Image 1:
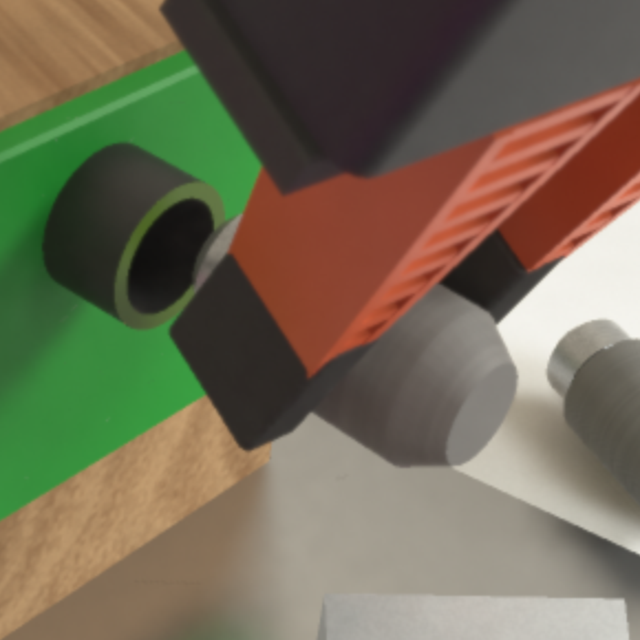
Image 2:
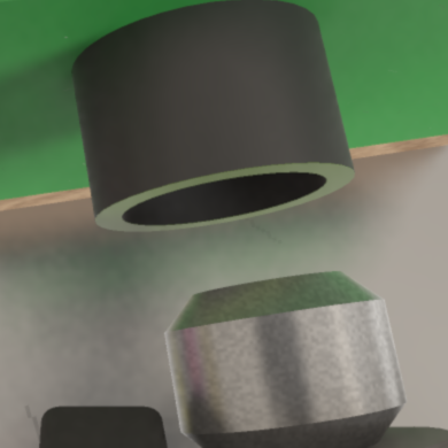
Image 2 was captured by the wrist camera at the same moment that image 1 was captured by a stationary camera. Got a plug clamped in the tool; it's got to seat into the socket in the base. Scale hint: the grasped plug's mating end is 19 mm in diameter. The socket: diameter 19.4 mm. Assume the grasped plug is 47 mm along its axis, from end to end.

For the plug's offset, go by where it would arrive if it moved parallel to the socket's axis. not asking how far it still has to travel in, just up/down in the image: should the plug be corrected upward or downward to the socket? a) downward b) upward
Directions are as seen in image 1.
a

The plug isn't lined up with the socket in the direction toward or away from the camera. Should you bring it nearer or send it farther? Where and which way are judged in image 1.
Farther

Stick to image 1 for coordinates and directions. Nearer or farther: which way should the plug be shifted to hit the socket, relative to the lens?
Farther

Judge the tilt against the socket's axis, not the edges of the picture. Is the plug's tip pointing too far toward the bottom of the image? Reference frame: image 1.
No
